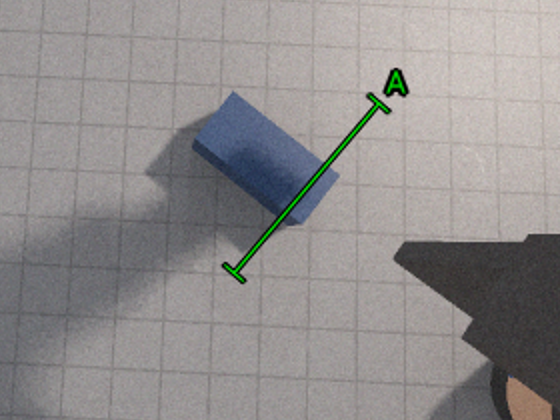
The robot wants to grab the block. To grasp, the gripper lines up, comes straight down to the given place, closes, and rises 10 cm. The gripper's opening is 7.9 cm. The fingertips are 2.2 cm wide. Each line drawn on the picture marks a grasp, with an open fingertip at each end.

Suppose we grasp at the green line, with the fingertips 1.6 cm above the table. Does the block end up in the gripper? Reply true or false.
true
